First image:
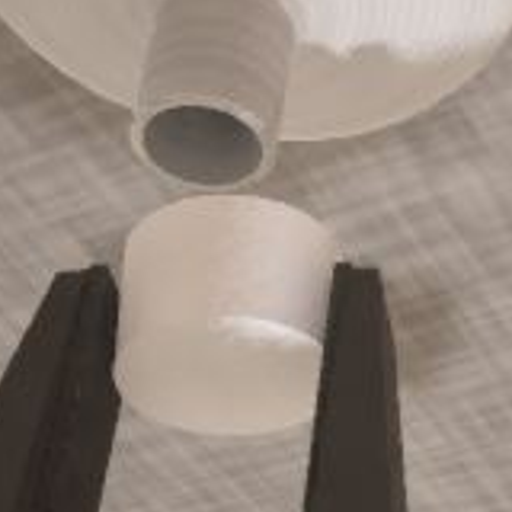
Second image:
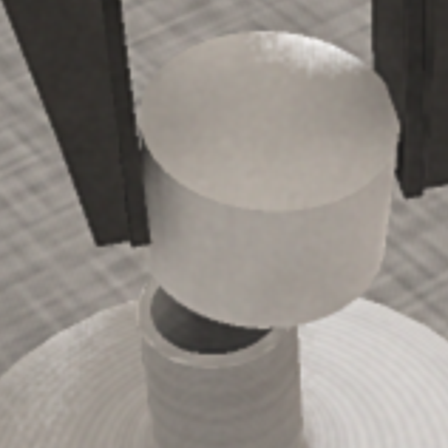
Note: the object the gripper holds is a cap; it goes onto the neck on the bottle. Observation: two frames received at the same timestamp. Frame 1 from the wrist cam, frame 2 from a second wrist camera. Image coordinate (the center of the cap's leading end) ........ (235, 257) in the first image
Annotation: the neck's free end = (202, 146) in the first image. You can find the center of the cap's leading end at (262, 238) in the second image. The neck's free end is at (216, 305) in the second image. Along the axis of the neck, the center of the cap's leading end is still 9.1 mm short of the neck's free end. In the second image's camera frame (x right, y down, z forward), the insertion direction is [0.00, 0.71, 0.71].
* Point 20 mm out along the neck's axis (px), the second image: (196, 95)
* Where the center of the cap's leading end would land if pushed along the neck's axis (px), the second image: (269, 327)
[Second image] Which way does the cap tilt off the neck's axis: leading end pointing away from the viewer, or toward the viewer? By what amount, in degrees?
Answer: 2 deg away
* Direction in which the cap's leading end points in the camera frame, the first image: [-0.10, -0.82, 0.56]
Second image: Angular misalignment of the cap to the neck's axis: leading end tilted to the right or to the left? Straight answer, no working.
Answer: Left
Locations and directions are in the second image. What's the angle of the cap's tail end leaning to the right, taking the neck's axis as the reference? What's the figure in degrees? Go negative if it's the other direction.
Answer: +5
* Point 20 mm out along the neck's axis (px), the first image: (163, 347)
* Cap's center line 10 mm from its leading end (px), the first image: (229, 364)
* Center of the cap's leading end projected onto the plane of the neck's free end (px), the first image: (250, 171)
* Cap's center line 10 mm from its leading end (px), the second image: (269, 132)
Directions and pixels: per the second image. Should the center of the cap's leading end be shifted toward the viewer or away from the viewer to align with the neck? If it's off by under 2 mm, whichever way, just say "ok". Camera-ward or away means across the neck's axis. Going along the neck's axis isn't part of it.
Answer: Away
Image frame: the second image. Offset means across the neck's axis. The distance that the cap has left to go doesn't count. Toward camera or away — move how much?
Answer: 2.6 mm away from the camera.
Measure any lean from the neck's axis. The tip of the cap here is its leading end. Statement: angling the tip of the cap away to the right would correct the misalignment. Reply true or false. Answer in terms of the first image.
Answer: true
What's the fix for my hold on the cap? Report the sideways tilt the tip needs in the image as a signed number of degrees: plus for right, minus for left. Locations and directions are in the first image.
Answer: 5°
